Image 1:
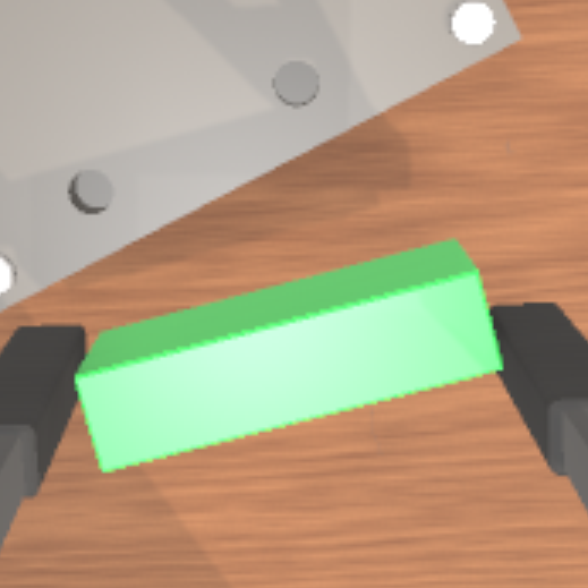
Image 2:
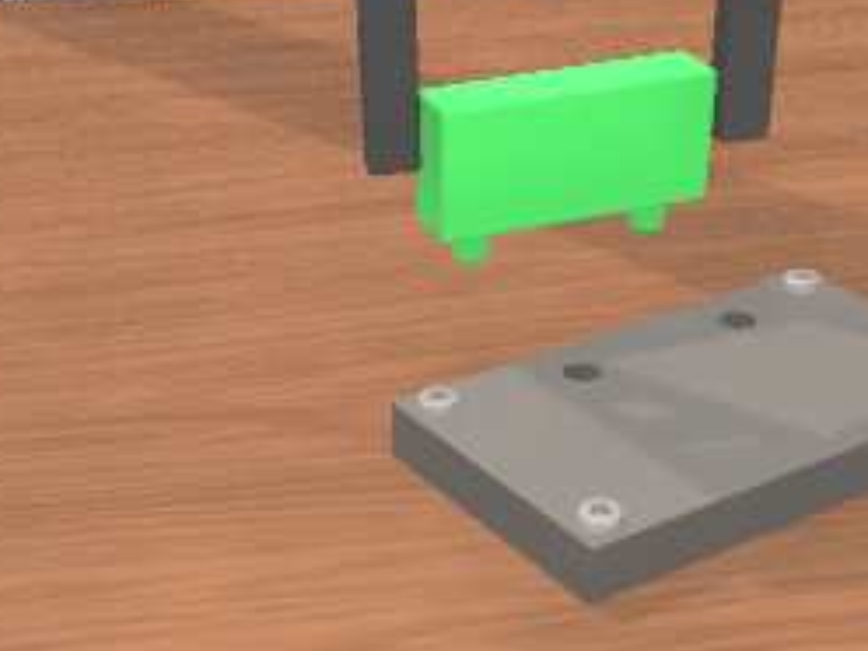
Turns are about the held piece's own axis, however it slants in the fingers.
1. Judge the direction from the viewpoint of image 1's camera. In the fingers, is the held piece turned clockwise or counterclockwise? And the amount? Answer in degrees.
counterclockwise, 12.6°
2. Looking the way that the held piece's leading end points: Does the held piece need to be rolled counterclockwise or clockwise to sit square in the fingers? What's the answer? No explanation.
clockwise
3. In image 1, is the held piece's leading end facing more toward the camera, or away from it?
away
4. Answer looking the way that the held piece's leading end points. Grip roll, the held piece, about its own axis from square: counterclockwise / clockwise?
counterclockwise
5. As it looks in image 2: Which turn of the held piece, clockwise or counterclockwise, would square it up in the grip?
clockwise
